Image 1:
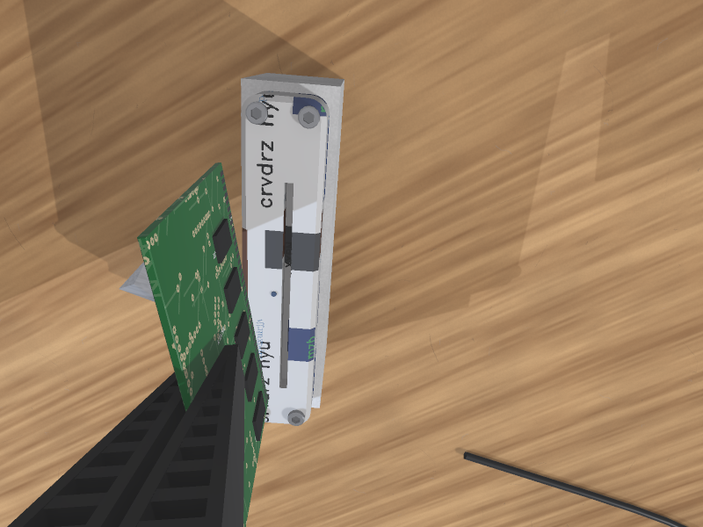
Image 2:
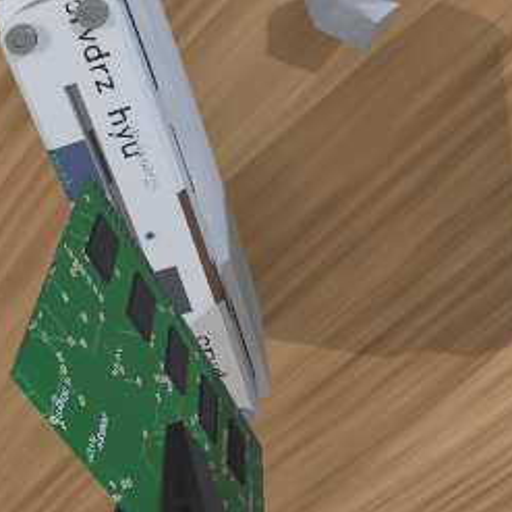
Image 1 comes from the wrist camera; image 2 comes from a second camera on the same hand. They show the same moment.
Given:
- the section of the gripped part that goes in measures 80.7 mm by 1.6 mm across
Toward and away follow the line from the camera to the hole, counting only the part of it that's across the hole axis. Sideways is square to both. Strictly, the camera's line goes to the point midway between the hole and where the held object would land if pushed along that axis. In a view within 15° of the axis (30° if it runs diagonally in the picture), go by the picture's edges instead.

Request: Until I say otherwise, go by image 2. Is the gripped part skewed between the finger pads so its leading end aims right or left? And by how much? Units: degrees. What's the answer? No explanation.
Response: 2° right
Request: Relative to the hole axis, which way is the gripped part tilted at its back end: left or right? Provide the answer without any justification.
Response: left
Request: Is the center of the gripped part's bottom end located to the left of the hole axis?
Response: no
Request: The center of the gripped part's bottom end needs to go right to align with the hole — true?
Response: no
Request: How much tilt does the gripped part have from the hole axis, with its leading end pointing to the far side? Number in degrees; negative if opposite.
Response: -1
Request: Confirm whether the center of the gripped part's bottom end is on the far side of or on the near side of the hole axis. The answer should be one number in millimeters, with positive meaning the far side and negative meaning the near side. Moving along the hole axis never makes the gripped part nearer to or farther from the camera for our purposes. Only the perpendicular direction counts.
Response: 7.4
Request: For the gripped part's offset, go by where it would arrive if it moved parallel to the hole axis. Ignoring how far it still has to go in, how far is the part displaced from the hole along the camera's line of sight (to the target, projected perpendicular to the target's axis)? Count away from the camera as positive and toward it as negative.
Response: +7.4 mm
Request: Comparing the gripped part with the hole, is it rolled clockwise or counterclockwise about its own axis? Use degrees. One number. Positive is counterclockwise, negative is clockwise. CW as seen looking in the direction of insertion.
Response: 10
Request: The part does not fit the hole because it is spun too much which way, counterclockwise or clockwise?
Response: counterclockwise
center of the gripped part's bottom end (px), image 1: [244, 293]
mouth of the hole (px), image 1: [285, 294]
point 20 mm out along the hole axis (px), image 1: [277, 322]
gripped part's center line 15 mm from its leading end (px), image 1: [236, 317]
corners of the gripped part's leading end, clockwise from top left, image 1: [217, 169], [222, 168], [267, 396], [262, 396]
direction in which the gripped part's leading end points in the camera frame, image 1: [-0.04, -0.39, 0.92]
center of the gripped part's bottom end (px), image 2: [185, 327]
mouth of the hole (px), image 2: [132, 240]
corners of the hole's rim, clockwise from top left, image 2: [63, 89], [76, 84], [189, 366], [178, 368]
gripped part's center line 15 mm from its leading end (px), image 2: [181, 370]
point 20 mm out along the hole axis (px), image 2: [127, 283]
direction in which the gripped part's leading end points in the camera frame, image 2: [0.06, -0.69, 0.73]
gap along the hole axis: 24.7 mm
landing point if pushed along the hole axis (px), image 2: [185, 270]
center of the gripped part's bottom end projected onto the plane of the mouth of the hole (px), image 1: [259, 262]
